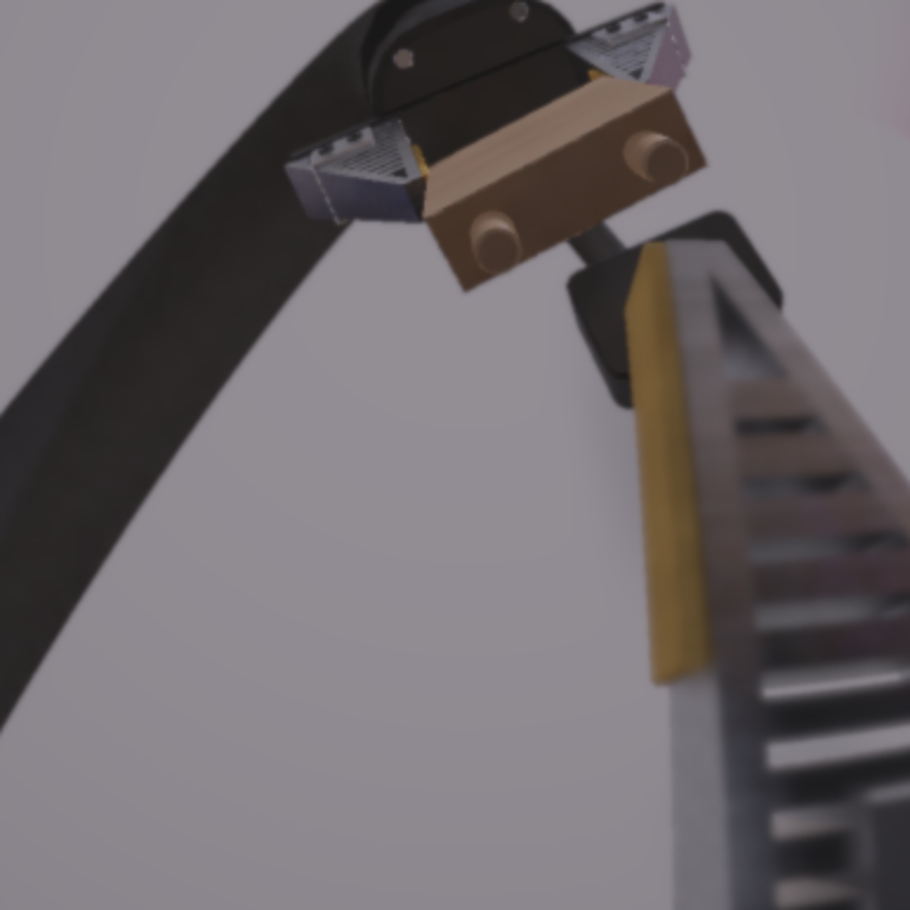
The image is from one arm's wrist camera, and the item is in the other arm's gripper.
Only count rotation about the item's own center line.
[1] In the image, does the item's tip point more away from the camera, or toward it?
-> toward
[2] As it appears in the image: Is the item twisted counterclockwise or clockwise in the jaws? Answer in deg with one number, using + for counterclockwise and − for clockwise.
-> 5
